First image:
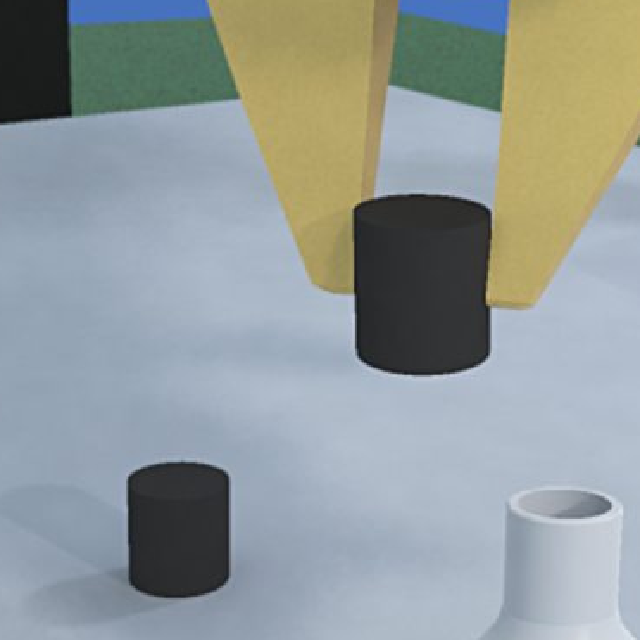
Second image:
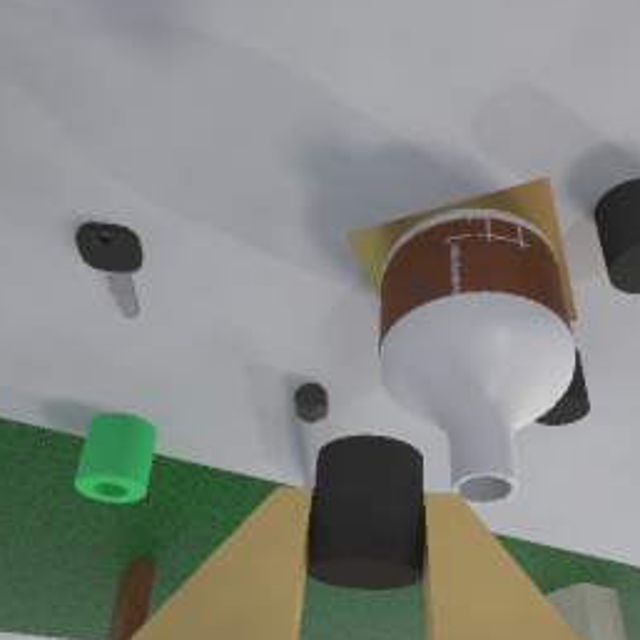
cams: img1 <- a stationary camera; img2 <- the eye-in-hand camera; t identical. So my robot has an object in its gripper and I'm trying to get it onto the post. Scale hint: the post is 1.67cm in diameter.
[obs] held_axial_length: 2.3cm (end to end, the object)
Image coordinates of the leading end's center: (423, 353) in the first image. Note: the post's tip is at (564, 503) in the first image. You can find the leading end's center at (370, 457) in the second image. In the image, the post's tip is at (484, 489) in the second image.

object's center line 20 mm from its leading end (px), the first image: (422, 233)
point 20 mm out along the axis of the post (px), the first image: (571, 368)
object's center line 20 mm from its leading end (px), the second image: (365, 556)
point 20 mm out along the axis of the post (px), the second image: (490, 566)
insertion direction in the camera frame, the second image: [0.04, -0.79, 0.61]
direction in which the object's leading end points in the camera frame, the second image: [0.04, -0.86, 0.51]
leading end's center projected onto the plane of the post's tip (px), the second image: (372, 408)
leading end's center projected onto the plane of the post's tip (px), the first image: (421, 426)
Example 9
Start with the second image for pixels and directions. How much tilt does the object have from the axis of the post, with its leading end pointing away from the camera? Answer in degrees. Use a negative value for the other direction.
-7
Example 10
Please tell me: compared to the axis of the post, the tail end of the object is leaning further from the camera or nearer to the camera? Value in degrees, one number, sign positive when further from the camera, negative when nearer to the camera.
7
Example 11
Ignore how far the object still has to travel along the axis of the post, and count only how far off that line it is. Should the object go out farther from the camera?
Yes
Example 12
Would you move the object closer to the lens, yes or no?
No
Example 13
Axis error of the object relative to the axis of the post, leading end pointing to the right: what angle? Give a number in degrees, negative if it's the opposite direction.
1
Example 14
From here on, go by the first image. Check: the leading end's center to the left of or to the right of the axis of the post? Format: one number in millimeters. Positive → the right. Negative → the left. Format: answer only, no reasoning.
-21.9
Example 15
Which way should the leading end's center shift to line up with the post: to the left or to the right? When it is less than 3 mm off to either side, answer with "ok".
right
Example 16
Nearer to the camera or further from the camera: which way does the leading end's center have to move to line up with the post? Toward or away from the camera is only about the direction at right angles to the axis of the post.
nearer
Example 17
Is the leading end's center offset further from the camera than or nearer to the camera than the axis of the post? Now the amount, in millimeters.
further, 38.1 mm
